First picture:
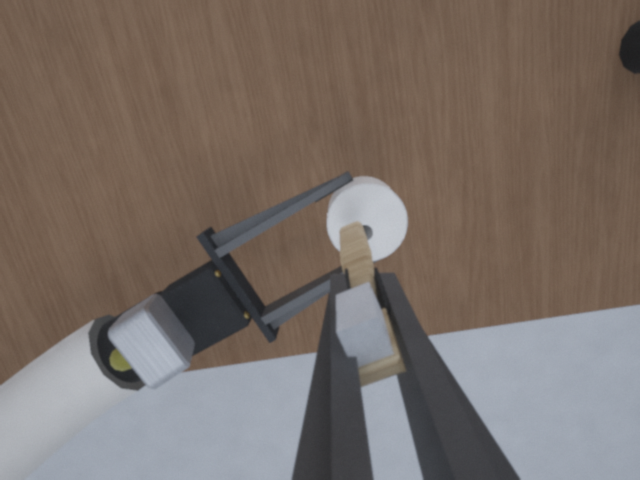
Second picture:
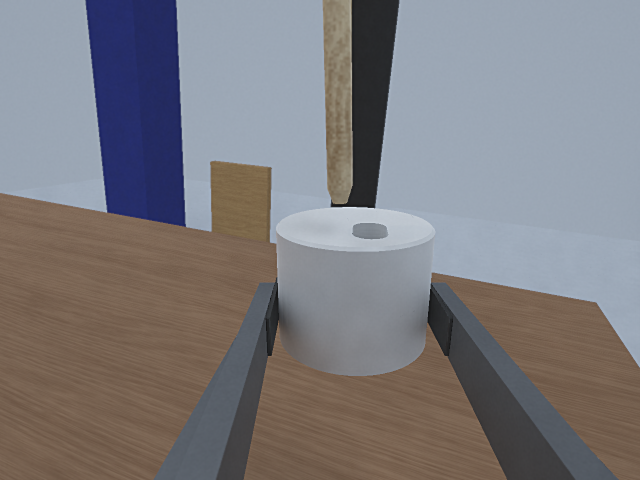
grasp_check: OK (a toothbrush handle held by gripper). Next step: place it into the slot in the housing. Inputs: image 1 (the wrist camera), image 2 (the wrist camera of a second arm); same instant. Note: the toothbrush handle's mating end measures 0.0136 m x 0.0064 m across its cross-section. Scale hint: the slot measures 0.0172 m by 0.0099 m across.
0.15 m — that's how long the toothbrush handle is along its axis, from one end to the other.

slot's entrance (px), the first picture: (359, 235)
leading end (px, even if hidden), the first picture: (350, 227)
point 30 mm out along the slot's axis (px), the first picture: (362, 250)
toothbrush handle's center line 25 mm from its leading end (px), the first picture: (352, 237)
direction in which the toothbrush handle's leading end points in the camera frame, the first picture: [0.04, -0.23, 0.97]
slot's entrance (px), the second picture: (369, 230)
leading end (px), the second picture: (340, 201)
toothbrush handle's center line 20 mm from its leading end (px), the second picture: (339, 125)
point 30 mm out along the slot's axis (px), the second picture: (374, 120)
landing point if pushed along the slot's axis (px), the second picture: (340, 231)
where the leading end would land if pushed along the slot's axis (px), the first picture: (350, 224)

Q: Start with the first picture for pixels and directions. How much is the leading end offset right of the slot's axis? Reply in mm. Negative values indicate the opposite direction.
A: -5.5

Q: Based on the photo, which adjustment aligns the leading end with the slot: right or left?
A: right

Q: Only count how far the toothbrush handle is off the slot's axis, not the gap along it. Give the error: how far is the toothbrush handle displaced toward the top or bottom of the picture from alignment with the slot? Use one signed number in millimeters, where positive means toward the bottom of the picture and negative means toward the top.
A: -6.7 mm

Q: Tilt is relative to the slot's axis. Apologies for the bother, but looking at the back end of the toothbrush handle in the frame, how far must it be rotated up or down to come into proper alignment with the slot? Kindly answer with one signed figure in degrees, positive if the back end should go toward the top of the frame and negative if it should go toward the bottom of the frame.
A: -2°

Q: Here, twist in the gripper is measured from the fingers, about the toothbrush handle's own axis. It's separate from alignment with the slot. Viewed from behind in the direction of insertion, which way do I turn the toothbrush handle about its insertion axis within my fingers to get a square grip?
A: Clockwise

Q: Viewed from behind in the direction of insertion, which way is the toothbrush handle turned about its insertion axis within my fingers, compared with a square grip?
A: Anticlockwise

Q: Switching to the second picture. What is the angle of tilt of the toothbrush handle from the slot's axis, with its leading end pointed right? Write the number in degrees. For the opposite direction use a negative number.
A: 2

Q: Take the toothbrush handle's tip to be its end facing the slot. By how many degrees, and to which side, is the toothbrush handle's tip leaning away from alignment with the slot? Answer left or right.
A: 2 degrees, right

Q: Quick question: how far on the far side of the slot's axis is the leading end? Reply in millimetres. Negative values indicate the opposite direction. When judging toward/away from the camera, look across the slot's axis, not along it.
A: -2.0

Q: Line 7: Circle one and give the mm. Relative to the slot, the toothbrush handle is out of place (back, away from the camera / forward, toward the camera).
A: Forward, toward the camera, 2.0 mm
